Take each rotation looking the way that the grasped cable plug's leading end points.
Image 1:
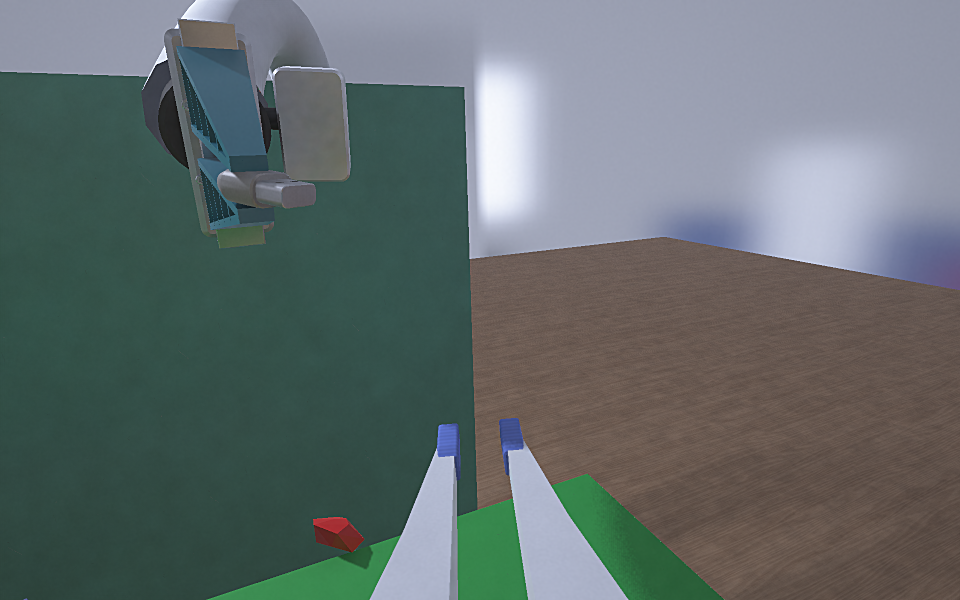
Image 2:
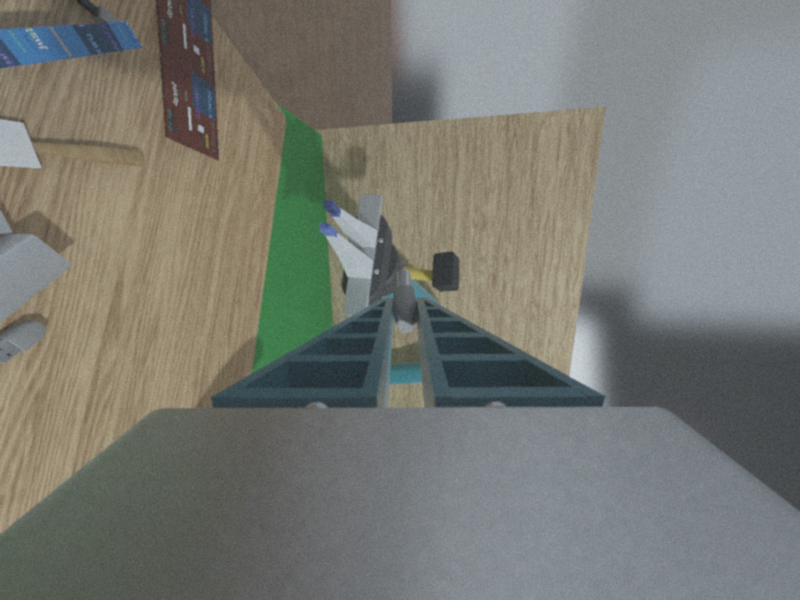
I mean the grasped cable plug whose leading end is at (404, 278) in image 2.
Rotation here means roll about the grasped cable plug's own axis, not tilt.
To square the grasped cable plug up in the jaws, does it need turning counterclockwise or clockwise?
clockwise
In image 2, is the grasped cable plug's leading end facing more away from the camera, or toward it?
away
